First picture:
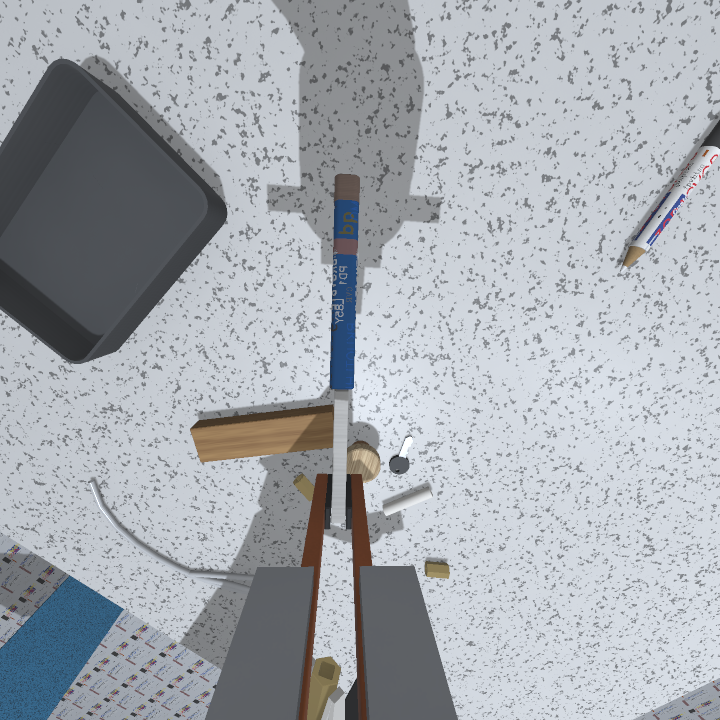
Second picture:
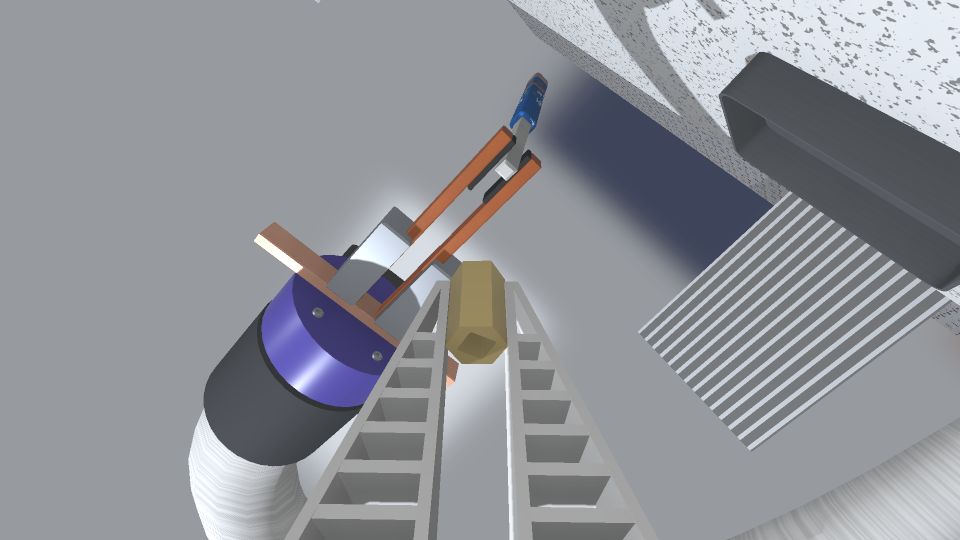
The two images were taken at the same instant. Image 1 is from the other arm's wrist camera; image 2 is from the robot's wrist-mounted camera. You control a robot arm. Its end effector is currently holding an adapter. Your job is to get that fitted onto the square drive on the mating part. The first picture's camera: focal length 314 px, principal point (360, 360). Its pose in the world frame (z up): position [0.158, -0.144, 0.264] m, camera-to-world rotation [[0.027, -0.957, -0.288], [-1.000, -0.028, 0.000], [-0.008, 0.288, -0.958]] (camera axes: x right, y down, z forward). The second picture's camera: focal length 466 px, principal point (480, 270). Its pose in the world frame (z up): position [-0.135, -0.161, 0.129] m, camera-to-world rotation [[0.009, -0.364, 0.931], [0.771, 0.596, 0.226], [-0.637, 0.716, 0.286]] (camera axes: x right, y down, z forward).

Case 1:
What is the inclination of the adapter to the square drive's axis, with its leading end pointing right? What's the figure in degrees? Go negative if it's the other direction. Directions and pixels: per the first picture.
11
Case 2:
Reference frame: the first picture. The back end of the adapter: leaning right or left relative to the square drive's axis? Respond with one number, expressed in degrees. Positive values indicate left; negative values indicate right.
11
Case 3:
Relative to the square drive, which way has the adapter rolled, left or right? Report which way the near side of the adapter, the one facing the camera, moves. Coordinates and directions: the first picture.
Left
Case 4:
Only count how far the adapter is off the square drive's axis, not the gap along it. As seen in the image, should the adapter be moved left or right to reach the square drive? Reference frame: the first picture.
Right
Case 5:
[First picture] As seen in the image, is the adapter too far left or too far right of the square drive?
Too far left
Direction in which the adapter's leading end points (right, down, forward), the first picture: [0.22, -0.97, -0.05]
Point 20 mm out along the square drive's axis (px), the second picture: (498, 192)
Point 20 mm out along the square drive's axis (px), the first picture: (336, 563)
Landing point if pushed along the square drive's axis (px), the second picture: (510, 178)
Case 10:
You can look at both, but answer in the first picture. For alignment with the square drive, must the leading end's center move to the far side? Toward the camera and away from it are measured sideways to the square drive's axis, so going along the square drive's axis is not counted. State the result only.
Yes
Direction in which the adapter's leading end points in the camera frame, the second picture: [0.01, -0.63, 0.78]
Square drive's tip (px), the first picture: (338, 520)
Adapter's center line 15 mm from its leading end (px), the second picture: (476, 318)
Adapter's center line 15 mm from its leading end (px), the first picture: (319, 700)
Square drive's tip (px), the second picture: (505, 171)
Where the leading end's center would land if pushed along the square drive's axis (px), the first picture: (330, 521)
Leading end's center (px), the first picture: (326, 670)
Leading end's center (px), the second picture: (477, 278)
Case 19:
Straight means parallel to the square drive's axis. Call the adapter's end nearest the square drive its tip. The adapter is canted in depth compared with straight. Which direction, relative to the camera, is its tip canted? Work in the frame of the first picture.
Toward the camera
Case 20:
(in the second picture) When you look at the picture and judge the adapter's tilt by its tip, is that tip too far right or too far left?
The tip is too far left.
